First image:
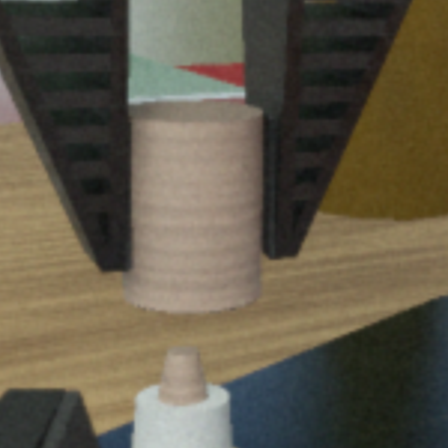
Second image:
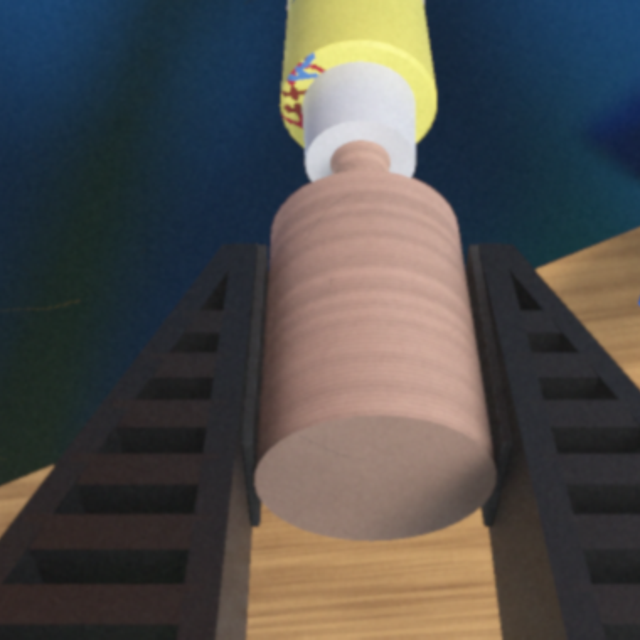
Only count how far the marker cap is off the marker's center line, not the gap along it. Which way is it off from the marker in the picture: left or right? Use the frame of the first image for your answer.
Right

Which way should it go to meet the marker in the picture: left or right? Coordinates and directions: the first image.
Left

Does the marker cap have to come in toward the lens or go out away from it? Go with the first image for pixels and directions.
out

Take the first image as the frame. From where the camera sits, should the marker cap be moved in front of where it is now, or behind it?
behind
